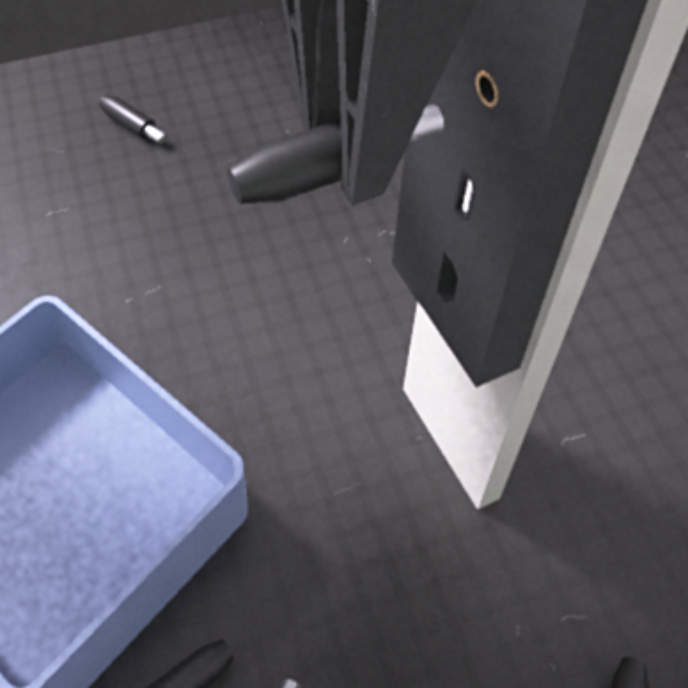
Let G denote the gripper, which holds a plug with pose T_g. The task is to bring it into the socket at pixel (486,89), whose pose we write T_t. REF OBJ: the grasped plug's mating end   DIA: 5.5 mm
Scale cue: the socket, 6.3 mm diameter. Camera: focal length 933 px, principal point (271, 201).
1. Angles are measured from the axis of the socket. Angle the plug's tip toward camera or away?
away

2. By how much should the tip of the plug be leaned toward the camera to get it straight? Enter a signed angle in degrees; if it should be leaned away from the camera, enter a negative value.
-2°

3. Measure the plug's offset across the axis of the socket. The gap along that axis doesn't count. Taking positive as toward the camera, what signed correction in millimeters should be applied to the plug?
-17 mm

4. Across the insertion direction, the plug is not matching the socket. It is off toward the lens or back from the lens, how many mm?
Toward the lens, 17 mm.
